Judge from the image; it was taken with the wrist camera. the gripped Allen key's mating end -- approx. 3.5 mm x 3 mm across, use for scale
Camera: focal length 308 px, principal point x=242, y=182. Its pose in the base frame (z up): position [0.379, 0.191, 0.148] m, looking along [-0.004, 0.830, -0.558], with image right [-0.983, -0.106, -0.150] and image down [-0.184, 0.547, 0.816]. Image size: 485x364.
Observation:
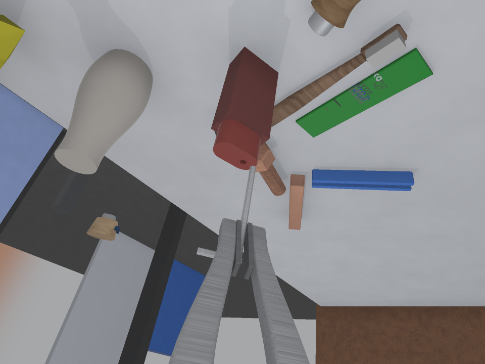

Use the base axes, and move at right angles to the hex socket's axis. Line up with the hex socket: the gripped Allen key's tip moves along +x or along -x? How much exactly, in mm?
+x, 6.1 mm

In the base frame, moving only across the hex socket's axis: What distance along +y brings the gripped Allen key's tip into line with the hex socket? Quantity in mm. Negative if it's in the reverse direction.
6.7

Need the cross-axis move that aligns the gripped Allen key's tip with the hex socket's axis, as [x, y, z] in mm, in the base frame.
[6.1, 6.7, 0.0]

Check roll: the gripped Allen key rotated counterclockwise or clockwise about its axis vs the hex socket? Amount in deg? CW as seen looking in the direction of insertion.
Unclear from this view: probably between 35° clockwise and 30° counterclockwise. A closer look or another angle would help.

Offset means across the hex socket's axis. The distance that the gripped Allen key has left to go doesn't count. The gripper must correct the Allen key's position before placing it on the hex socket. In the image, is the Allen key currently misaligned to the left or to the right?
To the right

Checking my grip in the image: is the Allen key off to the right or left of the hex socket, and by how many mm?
Right, 6.2 mm

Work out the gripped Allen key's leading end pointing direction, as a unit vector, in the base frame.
[0.00, 0.00, -1.00]

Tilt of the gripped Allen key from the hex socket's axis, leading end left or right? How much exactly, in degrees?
0°

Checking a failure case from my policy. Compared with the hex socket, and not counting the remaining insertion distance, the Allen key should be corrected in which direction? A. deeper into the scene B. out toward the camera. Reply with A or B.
A

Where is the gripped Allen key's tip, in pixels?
x=253, y=167

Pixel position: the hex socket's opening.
x=243, y=162

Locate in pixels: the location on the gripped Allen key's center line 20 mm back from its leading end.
x=248, y=196

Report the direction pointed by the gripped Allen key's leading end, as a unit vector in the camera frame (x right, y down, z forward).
[0.15, -0.82, 0.56]

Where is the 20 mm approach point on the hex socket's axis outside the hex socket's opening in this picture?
x=237, y=189

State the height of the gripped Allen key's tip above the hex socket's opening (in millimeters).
7.4 mm

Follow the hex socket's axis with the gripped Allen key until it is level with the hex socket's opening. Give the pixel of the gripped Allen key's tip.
x=254, y=157

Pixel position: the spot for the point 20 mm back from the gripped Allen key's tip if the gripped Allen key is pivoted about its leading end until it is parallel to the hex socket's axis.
x=248, y=196

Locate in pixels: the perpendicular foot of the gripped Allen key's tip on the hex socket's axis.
x=241, y=171
